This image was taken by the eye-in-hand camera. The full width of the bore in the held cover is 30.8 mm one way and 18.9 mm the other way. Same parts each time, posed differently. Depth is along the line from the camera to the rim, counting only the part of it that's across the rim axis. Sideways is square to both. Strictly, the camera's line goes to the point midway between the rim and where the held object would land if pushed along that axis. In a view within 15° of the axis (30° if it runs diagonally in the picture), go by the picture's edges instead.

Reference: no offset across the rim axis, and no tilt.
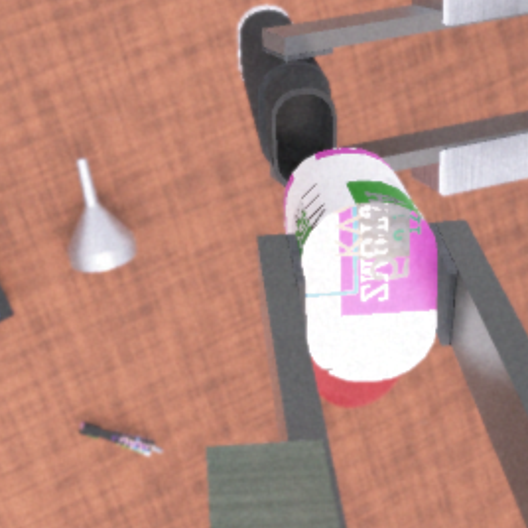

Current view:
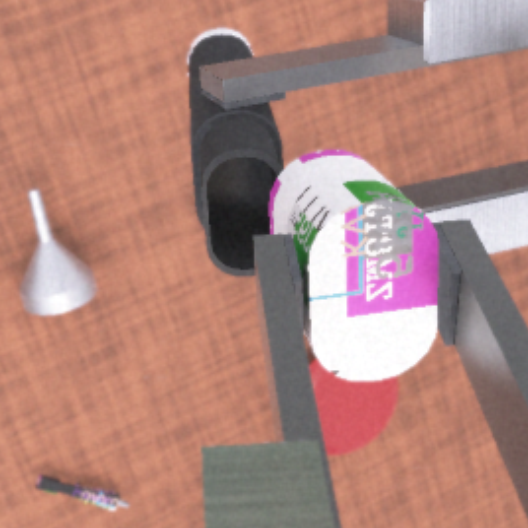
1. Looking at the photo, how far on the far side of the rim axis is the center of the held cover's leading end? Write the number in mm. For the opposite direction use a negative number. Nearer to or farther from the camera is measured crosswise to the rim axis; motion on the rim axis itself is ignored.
6.7
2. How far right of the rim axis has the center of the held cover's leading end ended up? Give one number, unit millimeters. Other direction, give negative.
15.1
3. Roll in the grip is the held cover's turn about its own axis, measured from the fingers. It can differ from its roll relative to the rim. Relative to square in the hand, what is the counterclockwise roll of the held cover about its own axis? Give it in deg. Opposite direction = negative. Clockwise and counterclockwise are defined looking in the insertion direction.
0
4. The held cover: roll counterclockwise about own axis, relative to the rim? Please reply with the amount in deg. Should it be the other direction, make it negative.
0
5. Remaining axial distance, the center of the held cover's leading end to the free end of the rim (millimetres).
3.3 mm
